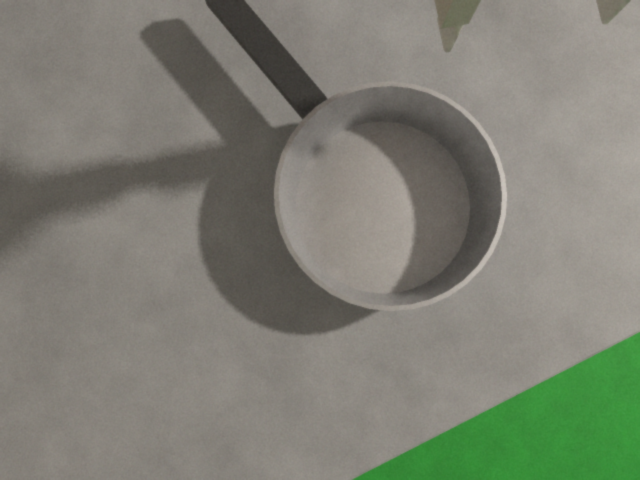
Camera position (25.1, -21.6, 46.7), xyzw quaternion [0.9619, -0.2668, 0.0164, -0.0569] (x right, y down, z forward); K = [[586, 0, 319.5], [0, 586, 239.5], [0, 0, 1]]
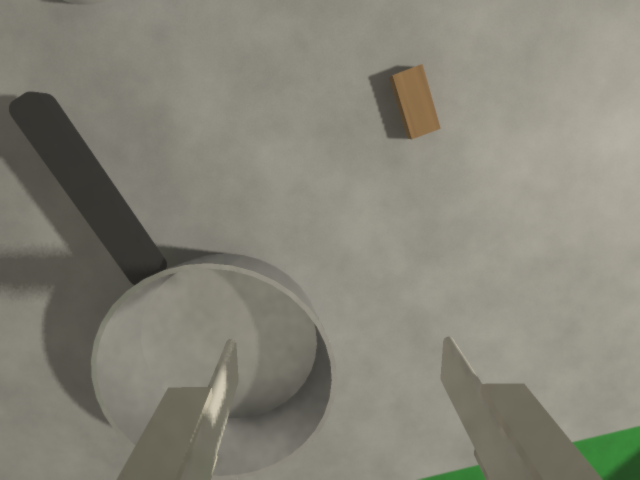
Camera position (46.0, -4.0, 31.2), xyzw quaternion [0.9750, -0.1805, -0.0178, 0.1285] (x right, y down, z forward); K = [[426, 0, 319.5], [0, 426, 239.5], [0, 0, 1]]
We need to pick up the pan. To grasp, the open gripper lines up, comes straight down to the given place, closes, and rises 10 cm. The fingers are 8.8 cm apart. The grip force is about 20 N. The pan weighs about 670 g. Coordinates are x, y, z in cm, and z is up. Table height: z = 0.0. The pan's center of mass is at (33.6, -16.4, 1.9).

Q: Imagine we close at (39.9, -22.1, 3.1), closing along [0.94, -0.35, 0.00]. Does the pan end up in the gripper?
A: No.
